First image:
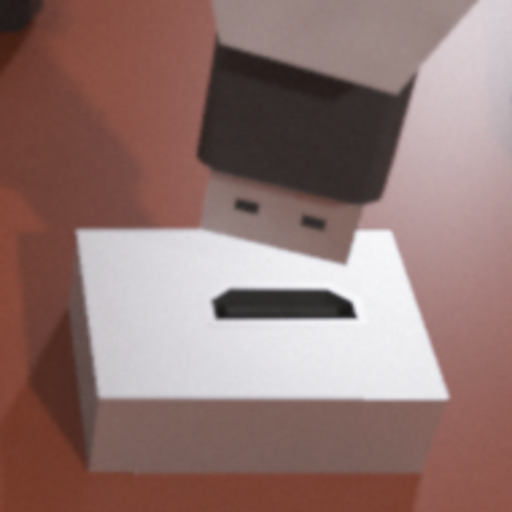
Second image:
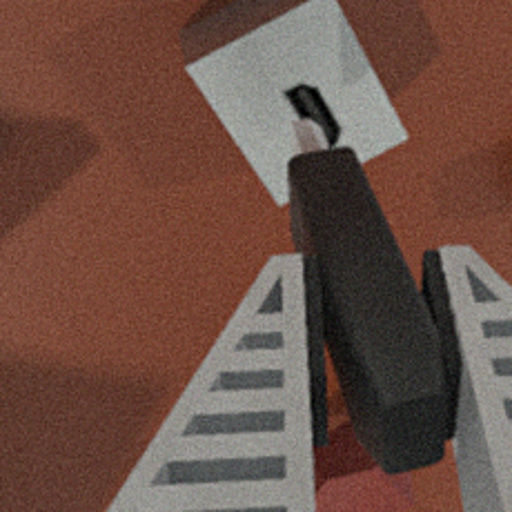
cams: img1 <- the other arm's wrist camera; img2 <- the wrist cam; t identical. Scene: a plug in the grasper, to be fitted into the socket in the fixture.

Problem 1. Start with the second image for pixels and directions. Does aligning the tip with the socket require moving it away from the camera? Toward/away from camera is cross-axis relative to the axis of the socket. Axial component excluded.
yes

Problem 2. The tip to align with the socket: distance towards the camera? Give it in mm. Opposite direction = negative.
-3

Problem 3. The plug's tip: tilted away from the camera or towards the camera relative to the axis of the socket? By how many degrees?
0 degrees

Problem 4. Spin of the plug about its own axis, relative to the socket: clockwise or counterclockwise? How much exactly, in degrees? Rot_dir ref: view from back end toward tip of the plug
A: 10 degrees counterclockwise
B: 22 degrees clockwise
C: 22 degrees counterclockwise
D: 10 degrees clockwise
B

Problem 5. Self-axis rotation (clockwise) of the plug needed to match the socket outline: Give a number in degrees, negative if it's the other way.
-22

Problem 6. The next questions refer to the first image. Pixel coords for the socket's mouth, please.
(283, 304)

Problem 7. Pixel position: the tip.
(277, 235)

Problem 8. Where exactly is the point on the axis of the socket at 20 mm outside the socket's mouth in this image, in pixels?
(320, 143)

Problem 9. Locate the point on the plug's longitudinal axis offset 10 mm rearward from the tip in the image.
(296, 150)

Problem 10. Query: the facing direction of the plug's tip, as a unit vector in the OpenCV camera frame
[-0.01, 0.72, 0.69]

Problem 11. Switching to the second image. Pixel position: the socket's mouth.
(316, 116)

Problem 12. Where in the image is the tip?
(307, 155)

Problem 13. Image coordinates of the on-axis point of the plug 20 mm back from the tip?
(342, 247)

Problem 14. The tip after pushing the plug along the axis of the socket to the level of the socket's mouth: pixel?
(290, 112)

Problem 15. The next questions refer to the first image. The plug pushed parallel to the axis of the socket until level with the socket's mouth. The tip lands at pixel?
(257, 325)

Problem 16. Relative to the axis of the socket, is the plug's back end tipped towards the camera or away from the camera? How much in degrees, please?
0 degrees
